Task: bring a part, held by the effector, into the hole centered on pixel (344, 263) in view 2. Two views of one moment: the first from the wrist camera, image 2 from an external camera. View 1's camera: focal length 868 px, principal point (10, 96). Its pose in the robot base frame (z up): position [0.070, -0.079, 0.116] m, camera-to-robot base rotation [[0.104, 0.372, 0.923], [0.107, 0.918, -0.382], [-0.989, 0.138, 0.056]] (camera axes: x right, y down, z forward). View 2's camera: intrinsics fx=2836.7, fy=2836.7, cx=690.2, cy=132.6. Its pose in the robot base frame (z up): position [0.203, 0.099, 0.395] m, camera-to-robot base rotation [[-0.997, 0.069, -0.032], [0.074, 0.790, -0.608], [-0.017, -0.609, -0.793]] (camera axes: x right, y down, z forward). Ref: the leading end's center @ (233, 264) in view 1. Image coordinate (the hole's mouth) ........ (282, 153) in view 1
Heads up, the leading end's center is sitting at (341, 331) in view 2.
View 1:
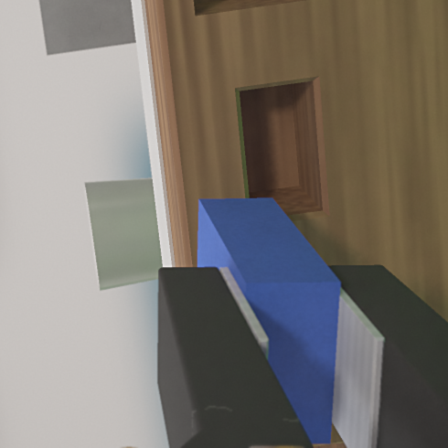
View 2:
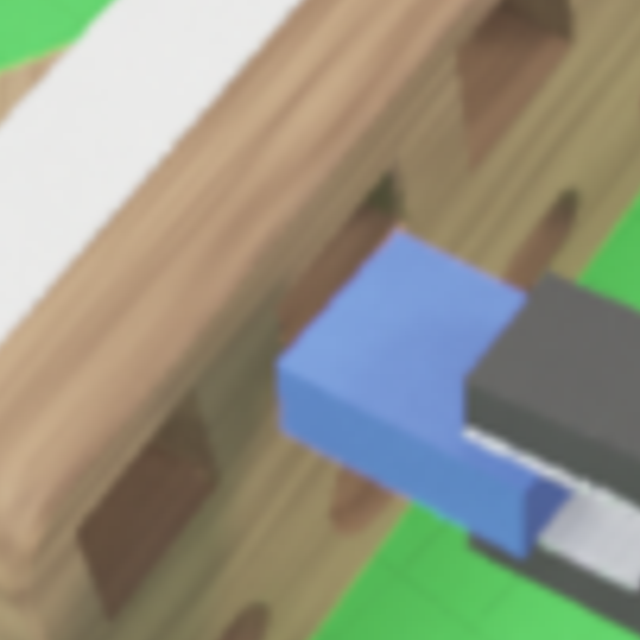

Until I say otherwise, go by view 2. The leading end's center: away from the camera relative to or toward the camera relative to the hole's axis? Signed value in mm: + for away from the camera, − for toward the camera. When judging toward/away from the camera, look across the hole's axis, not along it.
-20.0

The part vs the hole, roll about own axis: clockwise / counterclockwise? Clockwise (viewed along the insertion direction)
Clockwise

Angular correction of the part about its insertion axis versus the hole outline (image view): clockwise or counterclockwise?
counterclockwise

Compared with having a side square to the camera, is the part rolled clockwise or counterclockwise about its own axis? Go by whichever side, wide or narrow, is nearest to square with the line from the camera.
Clockwise

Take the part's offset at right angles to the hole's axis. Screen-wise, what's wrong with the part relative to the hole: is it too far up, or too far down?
It's too far down on the screen.

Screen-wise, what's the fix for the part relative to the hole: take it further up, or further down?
Take it further up on the screen.
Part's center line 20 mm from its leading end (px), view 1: (260, 313)
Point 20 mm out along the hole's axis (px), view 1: (314, 185)
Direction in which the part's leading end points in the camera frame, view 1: [0.02, -0.22, 0.98]
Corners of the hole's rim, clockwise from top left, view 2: (394, 164), (404, 224), (294, 364), (280, 305)
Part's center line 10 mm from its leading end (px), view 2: (405, 363)
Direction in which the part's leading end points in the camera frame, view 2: [-0.86, -0.39, 0.32]
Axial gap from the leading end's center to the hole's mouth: 12.7 mm
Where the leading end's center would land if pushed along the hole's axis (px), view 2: (261, 290)
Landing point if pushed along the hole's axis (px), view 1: (219, 239)
